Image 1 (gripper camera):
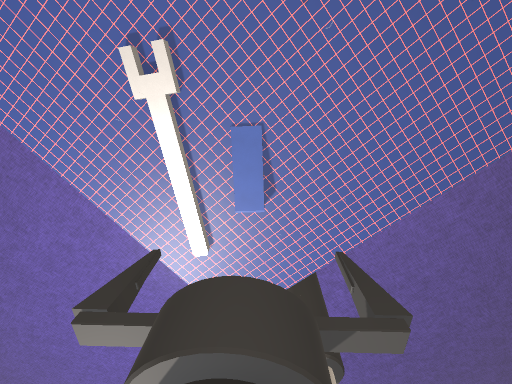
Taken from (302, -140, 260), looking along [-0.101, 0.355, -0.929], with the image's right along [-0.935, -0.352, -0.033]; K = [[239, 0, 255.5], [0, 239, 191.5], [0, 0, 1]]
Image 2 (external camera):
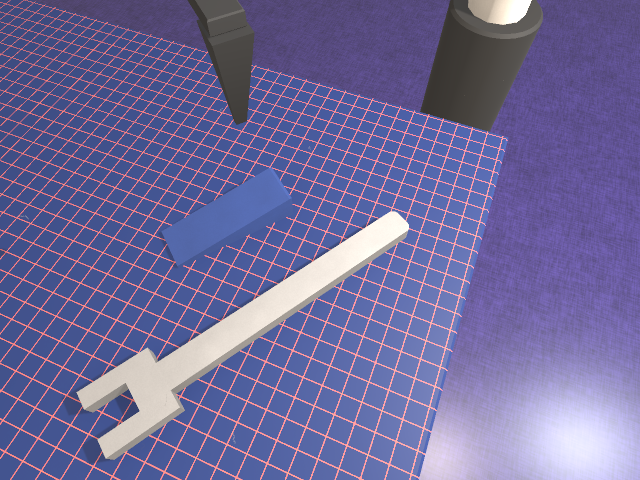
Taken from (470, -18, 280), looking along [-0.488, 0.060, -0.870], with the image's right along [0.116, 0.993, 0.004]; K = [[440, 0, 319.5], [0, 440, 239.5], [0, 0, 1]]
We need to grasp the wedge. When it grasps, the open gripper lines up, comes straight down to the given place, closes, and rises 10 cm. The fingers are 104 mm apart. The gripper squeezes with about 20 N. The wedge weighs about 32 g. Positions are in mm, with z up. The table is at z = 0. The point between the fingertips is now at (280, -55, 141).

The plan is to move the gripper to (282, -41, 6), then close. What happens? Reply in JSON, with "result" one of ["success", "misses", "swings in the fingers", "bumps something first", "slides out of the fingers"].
{"result": "success"}

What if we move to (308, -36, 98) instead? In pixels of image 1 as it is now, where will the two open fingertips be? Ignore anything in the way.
(143, 227) and (275, 228)

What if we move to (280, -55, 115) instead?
(175, 230) and (324, 231)

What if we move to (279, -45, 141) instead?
(158, 265) and (327, 268)
